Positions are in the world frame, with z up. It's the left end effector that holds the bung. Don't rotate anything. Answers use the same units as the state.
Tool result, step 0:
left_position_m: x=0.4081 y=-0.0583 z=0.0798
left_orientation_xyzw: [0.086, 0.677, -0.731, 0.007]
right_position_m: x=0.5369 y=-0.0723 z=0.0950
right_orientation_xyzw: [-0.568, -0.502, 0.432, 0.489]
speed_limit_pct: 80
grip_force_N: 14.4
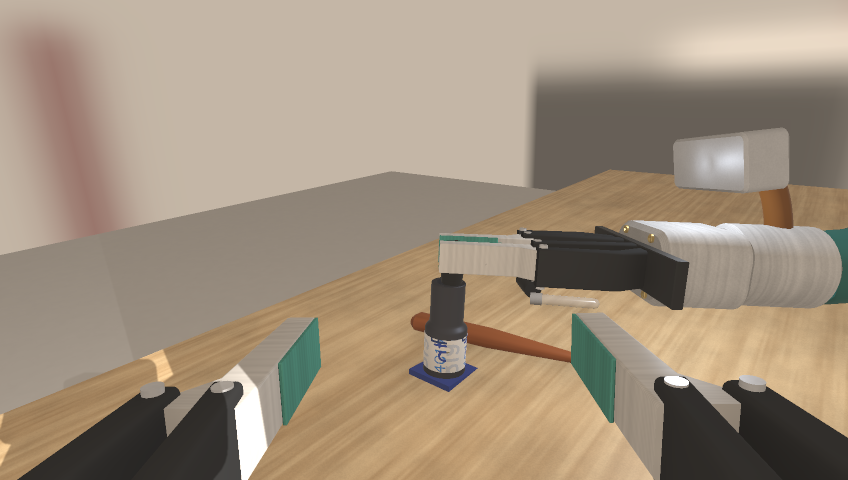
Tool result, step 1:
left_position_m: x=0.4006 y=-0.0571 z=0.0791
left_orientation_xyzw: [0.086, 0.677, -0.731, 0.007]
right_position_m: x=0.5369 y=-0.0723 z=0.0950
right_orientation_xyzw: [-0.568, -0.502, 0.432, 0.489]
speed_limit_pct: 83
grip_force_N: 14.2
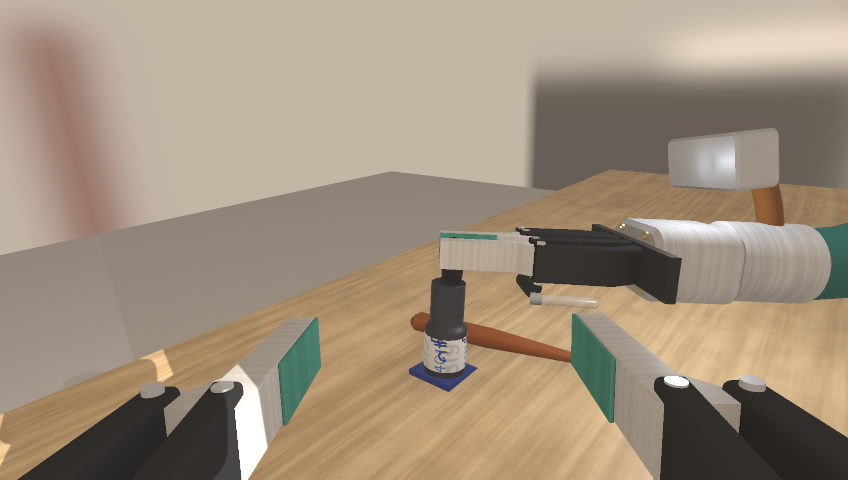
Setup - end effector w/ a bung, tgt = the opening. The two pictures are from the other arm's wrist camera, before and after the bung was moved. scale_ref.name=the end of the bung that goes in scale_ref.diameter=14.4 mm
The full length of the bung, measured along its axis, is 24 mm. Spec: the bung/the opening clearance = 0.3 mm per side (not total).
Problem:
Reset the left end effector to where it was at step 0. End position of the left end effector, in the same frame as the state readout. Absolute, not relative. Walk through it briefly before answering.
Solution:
Now at x=0.4006 y=-0.0571 z=0.0791
Move by x=0.0075 y=-0.0012 z=0.0007
x: 0.4006 + 0.0075 = 0.4081
y: -0.0571 - 0.0012 = -0.0583
z: 0.0791 + 0.0007 = 0.0798
Answer: x=0.4081 y=-0.0583 z=0.0798

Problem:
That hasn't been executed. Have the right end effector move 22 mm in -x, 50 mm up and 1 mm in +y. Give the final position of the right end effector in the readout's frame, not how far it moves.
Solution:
x=0.5149 y=-0.0713 z=0.1450
